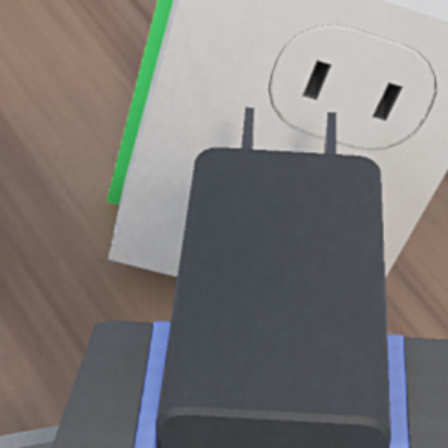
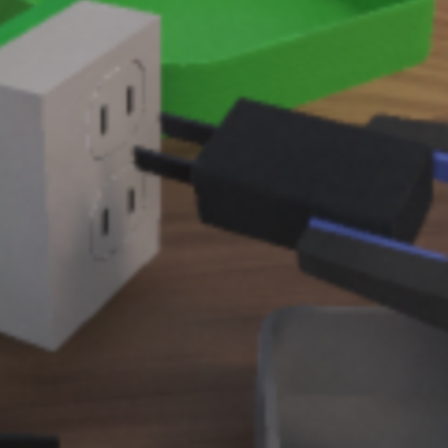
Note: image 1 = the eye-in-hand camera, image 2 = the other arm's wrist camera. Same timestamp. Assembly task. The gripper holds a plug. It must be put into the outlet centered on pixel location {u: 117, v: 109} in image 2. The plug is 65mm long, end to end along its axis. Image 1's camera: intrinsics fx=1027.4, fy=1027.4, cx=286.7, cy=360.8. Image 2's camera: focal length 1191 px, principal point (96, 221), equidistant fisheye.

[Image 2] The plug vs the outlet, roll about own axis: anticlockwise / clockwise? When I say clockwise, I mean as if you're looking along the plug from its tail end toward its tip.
Anticlockwise

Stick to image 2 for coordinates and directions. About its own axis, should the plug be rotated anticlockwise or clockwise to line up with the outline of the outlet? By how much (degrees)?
Clockwise, 15.6°
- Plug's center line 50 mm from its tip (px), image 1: (276, 368)
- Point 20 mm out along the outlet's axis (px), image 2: (189, 128)
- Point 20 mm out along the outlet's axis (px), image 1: (353, 166)
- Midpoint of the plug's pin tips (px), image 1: (290, 124)
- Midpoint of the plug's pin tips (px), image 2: (147, 139)

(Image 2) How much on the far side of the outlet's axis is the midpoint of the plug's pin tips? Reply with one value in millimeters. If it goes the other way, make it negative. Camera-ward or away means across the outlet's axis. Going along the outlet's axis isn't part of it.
-9.3

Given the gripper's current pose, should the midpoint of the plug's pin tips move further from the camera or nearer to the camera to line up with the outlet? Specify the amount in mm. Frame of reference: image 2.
Further, 9.3 mm
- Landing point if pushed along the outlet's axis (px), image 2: (94, 125)
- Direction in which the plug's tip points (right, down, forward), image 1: [0.04, -0.76, 0.65]
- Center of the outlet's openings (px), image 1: (352, 91)
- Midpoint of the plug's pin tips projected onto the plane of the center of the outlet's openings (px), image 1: (293, 71)

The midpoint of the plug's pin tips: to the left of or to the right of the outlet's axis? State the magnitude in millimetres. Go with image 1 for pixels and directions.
Left, 10.0 mm

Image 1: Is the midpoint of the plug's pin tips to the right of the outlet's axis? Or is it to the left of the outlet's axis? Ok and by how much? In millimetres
Left, 10.0 mm

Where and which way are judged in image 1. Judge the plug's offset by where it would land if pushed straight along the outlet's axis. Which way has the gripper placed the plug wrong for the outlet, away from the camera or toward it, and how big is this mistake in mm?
Toward the camera, 3.7 mm.

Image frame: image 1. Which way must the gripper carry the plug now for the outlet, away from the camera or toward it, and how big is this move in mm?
Away from the camera, 3.7 mm.
